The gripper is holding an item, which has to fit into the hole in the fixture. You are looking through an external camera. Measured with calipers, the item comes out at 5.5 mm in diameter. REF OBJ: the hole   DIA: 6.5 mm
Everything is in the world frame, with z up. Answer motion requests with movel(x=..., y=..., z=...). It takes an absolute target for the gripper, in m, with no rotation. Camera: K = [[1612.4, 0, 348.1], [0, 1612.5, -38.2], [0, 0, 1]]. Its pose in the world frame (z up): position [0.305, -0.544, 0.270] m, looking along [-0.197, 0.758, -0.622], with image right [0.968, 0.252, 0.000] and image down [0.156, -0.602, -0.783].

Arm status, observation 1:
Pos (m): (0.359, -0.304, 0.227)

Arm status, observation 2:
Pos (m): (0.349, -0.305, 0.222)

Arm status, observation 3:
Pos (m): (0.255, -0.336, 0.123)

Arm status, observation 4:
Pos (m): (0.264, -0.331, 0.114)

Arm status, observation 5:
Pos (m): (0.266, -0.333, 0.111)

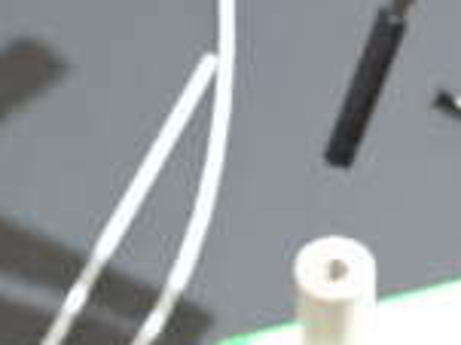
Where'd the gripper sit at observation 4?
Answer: (0.264, -0.331, 0.114)

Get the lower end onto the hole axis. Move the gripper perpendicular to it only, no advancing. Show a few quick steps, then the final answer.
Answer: Now at (0.266, -0.333, 0.111)
Move by (0.000, -0.004, 0.000)
x: 0.266 + 0.000 = 0.266
y: -0.333 - 0.004 = -0.337
z: 0.111 + 0.000 = 0.111
Answer: movel(x=0.266, y=-0.337, z=0.111)
